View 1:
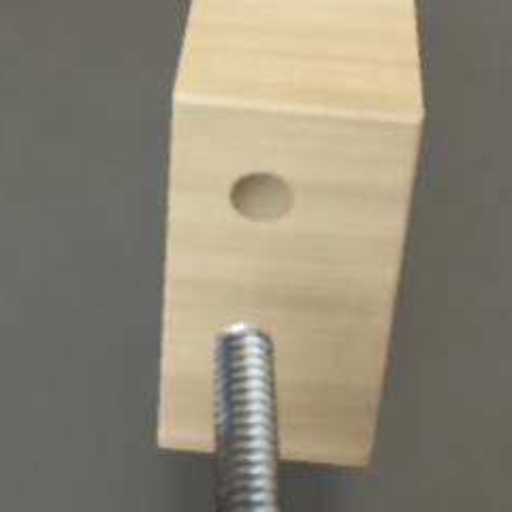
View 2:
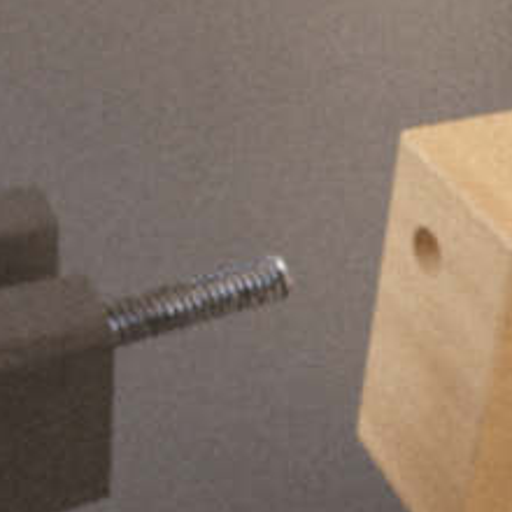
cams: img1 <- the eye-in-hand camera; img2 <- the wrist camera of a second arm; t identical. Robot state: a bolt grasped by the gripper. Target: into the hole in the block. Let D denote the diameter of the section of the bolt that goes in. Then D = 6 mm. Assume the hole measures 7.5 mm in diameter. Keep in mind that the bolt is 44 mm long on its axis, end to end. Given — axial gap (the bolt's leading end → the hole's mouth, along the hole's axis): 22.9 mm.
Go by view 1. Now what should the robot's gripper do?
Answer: Tilt the bolt's back end 5 deg left, pivoting on its leading end. Move the bolt 1.1 mm to the far side. Then guide it straight in.
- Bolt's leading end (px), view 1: [243, 342]
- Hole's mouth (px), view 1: [261, 197]
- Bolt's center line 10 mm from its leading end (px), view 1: [246, 426]
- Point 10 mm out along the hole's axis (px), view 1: [256, 258]
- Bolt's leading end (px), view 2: [279, 276]
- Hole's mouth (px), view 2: [427, 252]
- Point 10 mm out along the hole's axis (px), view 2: [364, 266]
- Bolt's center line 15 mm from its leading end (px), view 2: [181, 305]
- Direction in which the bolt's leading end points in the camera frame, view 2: [0.90, -0.15, 0.41]
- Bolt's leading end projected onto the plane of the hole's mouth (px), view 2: [426, 244]
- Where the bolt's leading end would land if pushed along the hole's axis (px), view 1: [258, 190]

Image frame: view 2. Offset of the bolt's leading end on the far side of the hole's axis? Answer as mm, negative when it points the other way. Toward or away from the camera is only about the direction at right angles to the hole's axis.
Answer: -0.4

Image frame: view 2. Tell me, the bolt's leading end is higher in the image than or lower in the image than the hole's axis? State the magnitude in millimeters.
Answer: 1.1 mm higher

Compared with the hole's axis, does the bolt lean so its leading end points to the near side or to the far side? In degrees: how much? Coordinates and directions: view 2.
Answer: 4 deg to the far side

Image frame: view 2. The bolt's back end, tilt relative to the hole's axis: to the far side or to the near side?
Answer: Near side
